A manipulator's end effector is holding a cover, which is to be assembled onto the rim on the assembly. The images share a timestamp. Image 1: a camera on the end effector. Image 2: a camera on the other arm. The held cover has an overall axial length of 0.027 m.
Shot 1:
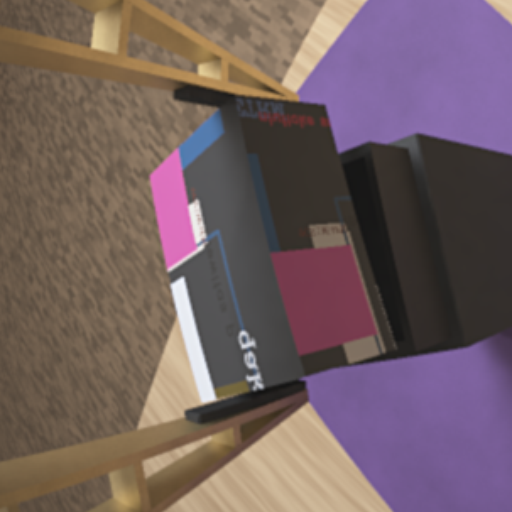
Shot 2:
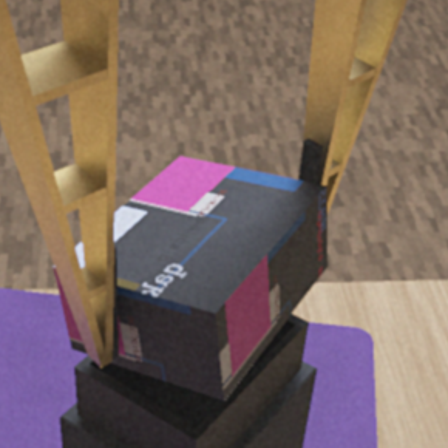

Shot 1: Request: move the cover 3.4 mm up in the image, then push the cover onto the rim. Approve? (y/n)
No. That move goes the wrong way. Tilt the cover's back end 9° closer to the camera, pivoting on its leading end. Turn it 6° clockwise, as seen from its back end. Move the cover 3.4 mm down in the image. Then push it straight on.
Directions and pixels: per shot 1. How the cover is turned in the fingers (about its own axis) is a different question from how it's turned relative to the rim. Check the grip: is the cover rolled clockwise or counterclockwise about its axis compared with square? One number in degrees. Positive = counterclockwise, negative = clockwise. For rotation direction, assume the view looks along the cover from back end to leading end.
19
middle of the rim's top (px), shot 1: (330, 261)
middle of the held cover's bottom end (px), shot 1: (300, 251)
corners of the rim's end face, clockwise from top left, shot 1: (261, 184), (369, 141), (416, 352), (299, 369)
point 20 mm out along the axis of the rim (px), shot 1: (280, 267)
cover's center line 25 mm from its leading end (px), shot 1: (219, 260)
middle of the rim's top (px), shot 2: (195, 343)
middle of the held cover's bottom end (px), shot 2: (204, 307)
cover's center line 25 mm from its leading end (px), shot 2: (196, 232)
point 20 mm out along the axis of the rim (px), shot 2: (198, 291)
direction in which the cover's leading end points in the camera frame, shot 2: [0.09, 0.81, 0.58]
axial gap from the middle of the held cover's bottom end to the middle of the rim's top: 11.6 mm
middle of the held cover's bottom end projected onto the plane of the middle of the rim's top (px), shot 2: (202, 337)
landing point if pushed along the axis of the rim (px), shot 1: (328, 249)
